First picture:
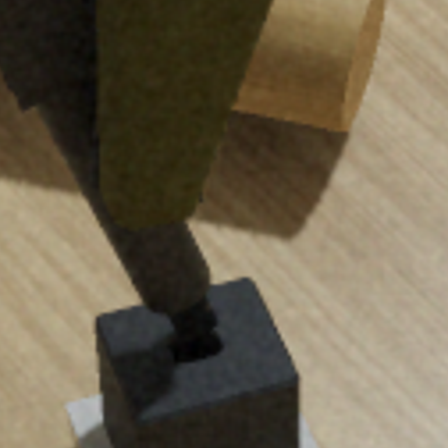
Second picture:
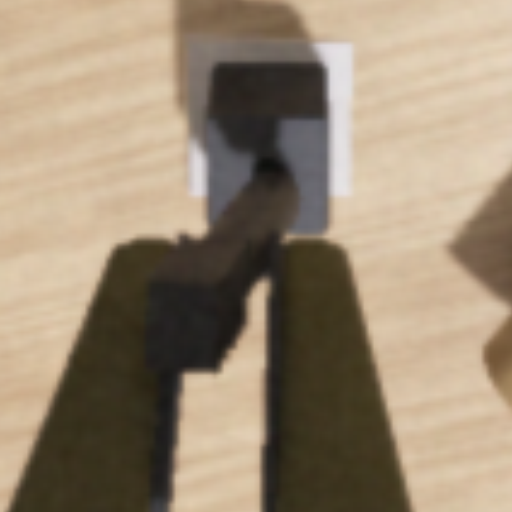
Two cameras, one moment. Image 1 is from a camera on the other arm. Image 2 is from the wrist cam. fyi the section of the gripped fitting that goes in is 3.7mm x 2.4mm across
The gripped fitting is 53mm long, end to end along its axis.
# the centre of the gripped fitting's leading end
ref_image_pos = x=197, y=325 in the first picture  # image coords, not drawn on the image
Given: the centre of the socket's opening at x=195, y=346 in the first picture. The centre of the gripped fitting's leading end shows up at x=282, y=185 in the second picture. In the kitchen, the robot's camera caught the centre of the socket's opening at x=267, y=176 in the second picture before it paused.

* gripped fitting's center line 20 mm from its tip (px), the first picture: x=132, y=202
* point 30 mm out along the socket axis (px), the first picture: x=183, y=82
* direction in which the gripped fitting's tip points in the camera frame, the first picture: [0.21, 0.54, 0.82]
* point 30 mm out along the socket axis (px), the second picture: x=260, y=332
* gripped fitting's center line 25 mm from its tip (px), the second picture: x=243, y=241
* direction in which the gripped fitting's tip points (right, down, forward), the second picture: [0.13, -0.06, 0.99]
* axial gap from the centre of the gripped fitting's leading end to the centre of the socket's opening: 1 mm
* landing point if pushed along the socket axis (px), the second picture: x=282, y=182
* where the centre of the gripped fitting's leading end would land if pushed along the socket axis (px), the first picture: x=197, y=330
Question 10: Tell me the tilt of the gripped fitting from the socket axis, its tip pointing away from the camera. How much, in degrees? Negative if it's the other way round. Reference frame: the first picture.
12
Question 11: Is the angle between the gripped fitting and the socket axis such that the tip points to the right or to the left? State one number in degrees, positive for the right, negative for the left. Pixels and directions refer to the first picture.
13
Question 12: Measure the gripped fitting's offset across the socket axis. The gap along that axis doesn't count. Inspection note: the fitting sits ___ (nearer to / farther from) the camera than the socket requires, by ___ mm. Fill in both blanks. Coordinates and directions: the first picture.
Farther from, 2 mm
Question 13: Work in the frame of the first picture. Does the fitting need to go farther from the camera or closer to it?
Closer to the camera, by 2 mm.
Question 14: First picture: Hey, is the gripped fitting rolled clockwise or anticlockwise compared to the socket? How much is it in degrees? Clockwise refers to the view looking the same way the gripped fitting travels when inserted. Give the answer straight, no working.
0 deg
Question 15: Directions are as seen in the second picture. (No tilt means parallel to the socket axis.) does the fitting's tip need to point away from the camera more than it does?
no
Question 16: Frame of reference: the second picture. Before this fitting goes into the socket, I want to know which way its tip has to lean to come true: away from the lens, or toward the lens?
Toward the lens
